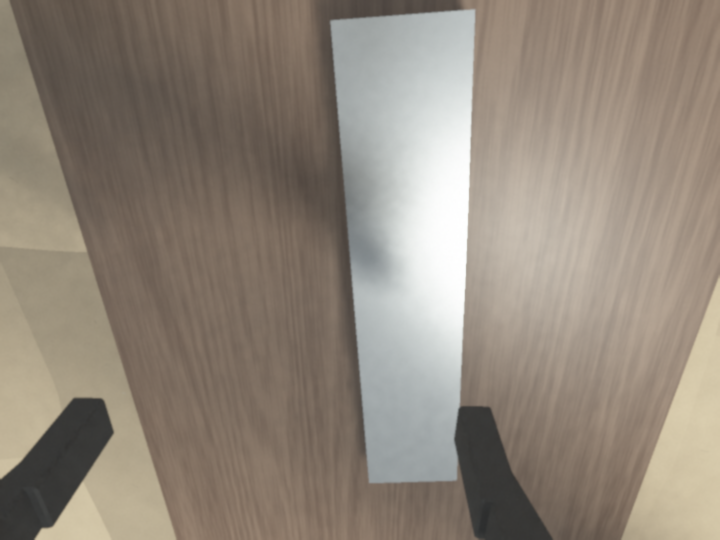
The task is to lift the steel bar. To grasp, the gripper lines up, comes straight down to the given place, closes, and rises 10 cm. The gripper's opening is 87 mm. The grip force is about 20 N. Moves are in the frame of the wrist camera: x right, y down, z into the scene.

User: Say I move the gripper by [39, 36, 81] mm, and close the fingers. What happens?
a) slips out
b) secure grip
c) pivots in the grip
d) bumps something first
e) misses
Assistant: c

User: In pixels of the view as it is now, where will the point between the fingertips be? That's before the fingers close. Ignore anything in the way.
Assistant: [406, 442]

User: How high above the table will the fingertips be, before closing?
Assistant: 5 mm

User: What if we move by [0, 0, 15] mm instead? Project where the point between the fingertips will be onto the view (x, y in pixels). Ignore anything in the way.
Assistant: [291, 401]

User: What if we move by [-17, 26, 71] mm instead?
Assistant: [271, 426]

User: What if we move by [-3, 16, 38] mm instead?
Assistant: [293, 429]

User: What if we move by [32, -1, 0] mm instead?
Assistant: [410, 417]

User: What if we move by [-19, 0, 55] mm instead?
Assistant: [257, 371]

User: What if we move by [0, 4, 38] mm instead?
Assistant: [301, 394]

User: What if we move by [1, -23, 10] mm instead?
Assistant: [293, 324]
